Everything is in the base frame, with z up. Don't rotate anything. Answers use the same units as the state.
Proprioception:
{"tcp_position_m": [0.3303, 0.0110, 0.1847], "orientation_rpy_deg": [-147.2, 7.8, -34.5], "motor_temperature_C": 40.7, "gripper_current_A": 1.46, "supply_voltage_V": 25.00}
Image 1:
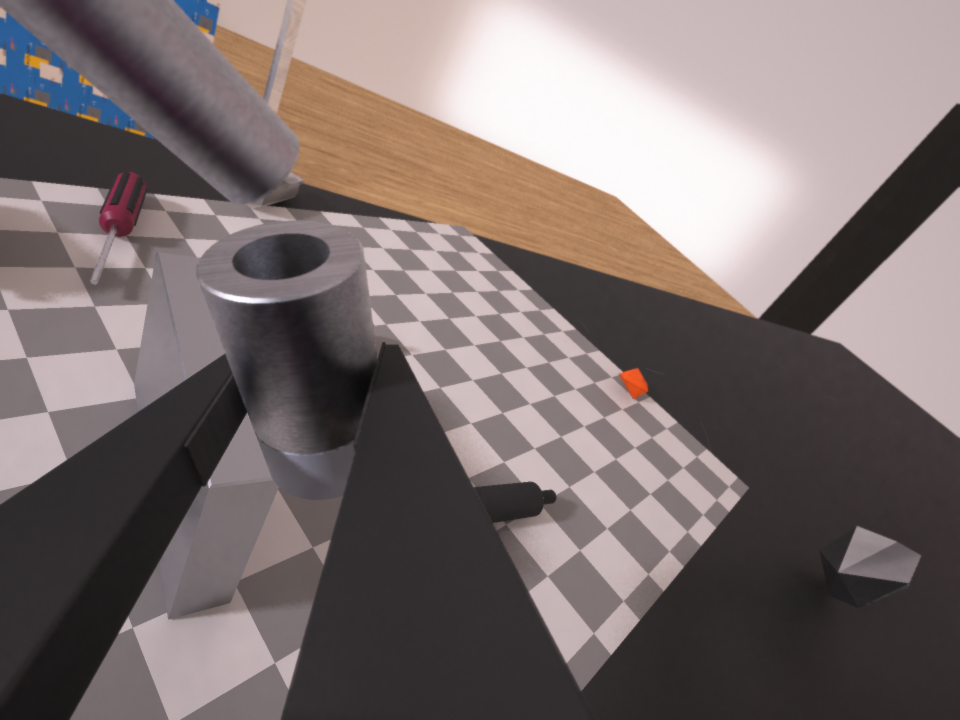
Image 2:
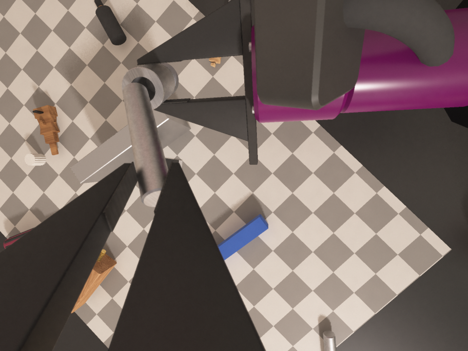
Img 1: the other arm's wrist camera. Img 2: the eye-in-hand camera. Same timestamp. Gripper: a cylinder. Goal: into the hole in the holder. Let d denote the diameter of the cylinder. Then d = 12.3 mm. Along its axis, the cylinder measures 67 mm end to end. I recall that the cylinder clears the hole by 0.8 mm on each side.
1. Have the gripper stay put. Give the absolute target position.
[0.3303, 0.0110, 0.1847]
